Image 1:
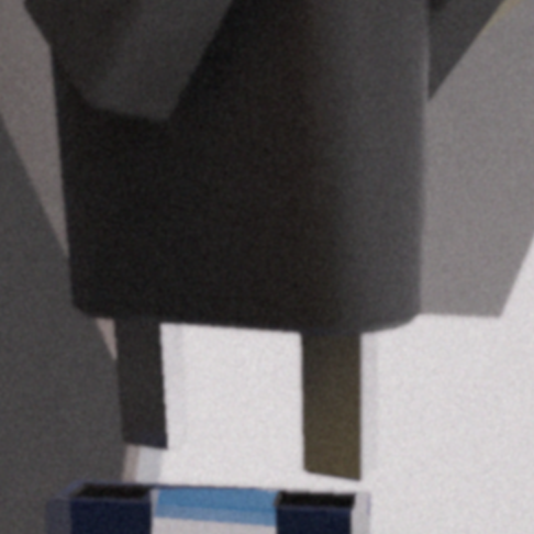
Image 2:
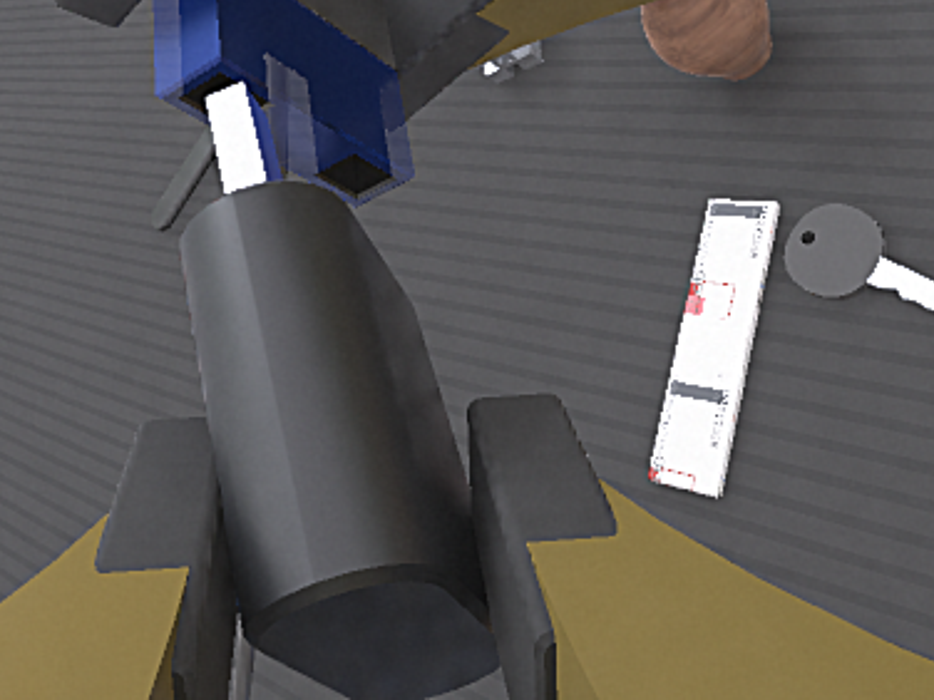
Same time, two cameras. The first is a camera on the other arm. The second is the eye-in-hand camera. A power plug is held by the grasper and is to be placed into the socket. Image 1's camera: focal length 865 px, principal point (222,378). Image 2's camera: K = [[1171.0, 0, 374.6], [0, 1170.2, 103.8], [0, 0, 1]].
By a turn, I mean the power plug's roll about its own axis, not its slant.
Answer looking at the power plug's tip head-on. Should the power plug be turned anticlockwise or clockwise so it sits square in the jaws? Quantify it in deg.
18° anticlockwise
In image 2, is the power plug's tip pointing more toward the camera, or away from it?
Away
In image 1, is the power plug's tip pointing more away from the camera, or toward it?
Away
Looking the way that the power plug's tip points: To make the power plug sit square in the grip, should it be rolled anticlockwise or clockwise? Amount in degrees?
18° clockwise
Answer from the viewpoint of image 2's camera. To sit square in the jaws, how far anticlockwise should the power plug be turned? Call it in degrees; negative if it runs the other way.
-18
